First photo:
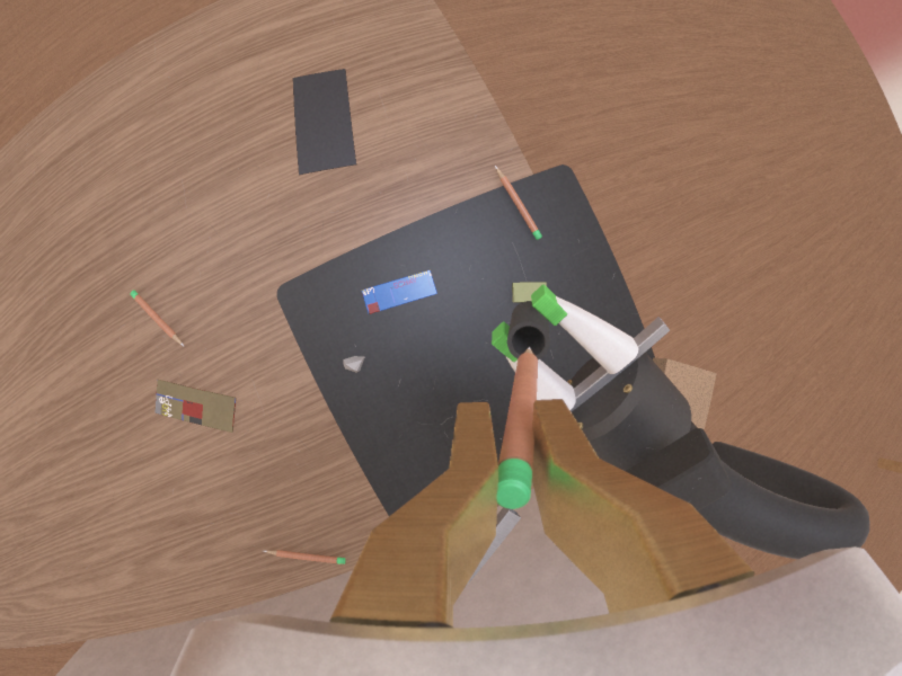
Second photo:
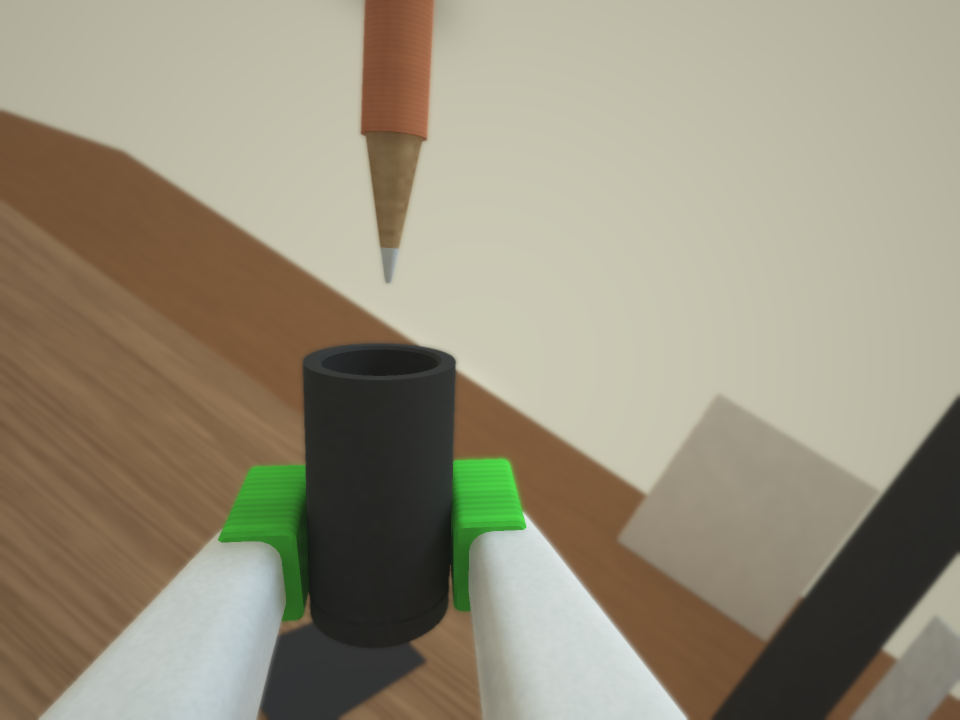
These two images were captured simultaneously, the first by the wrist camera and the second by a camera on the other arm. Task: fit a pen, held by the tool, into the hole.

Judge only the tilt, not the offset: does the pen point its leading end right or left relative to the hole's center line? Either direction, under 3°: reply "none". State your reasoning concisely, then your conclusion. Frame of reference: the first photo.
Leading end at (529, 348)
50 mm back along its center line: (524, 395)
If it were straight, that would be at (526, 403)
The difference has a component of 2.4 px left
At about 3.01 px/mm, that's 2.4 / 3.01 = 0.8 mm
Its back end leans asin(0.8 / 50) = 1° that way, so its leading end points right
Final answer: none
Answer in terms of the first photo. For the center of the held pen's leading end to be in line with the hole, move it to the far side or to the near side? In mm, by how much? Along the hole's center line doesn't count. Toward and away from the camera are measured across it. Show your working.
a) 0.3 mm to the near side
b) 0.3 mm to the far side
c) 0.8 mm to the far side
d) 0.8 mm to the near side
The first photo: leading end at (529, 348), hole at (528, 342)
The second photo: leading end at (388, 283), hole at (380, 359)
Let g be the gap along the axis, d the offset away from the first photo's camera, and s the offset to the right in the first photo
s ≈ 0.5 mm
In the first photo it looks 2.8 mm out along the axis: 0.35 g + 0.94 d = 2.8
In the second photo it looks 9.9 mm out along the axis: 0.97 g - 0.16 d - 0.19 s = 9.9
Solving: g = 10.2 mm, d = -0.8 mm
Final answer: c
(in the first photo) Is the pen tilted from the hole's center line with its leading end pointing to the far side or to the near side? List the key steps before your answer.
If it were straight, the pen would be seen about 22° from end-on
It's seen about 18° from end-on
Its back end leans 22 - 18 = 4° to the near side, so its leading end points to the far side
Final answer: far side
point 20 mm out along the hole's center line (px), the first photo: (527, 359)
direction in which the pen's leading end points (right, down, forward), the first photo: [0.21, -0.28, 0.94]
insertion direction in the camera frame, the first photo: [0.19, -0.34, 0.92]
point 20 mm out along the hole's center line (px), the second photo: (380, 204)
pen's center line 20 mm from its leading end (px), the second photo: (394, 121)
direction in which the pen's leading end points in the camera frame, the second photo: [-0.07, 0.98, 0.19]
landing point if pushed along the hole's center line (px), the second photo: (387, 359)
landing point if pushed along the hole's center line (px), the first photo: (529, 340)
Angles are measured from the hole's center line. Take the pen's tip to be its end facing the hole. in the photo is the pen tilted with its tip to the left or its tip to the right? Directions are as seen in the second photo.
left
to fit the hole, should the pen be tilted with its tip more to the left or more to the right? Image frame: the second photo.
right
